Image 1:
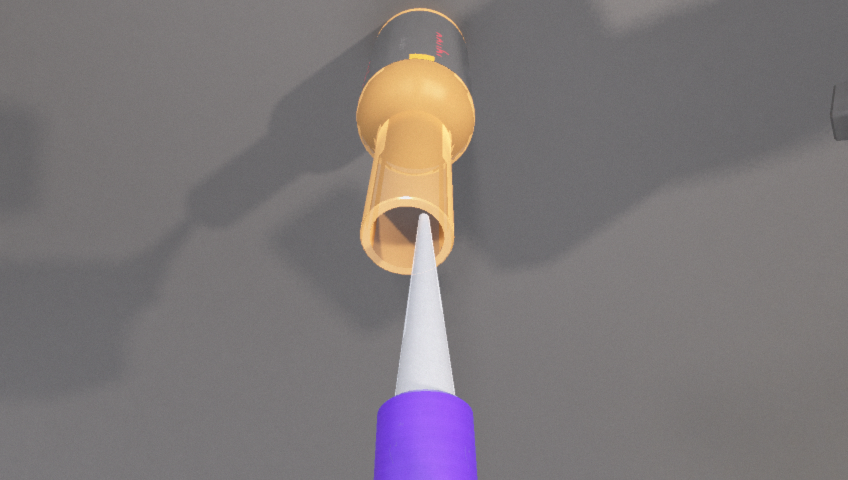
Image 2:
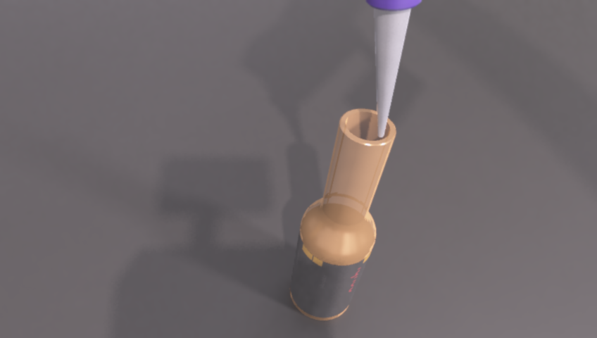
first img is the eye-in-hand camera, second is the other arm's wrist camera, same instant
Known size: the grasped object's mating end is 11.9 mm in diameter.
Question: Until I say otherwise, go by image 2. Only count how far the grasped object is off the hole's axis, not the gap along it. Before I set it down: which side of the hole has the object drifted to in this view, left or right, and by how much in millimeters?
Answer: Right, 6.2 millimeters
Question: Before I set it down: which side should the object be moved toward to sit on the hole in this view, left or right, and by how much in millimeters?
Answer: Left, 6.2 millimeters
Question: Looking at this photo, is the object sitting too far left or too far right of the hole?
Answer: It's sitting too far right.
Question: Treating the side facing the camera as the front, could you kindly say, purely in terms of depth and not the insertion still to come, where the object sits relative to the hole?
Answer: In front of it
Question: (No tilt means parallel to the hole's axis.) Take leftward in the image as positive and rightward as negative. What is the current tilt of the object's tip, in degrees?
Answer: -10°
